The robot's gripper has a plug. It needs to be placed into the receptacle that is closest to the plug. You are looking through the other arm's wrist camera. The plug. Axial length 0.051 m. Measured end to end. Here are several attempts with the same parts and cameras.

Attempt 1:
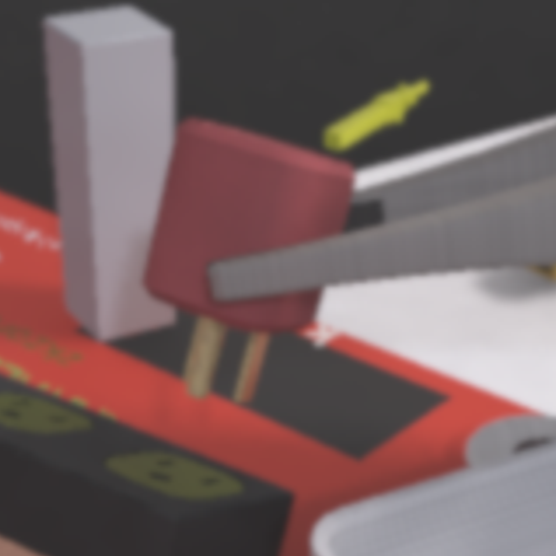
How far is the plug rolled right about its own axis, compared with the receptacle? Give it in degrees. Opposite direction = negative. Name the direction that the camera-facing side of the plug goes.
+9

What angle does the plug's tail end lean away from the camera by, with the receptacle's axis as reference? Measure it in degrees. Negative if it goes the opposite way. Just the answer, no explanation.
0

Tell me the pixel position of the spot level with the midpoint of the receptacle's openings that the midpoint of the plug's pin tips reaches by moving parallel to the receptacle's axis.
(188, 479)

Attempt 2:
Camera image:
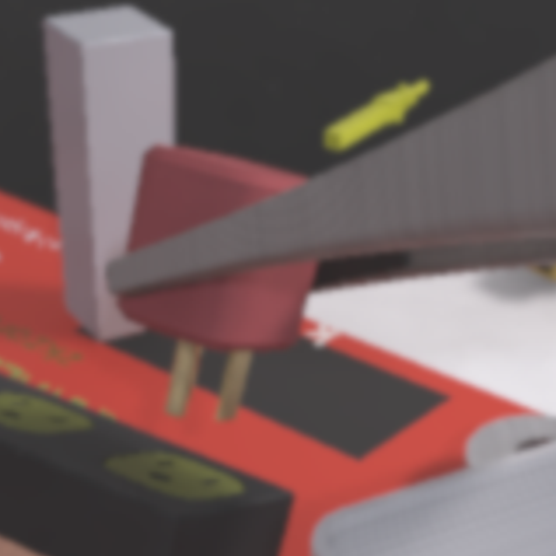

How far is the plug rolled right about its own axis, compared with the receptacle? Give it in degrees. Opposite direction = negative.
0

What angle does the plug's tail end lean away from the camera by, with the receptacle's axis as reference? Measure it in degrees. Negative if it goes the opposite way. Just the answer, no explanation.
0

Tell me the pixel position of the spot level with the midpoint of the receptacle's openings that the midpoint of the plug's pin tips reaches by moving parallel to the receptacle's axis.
(176, 474)
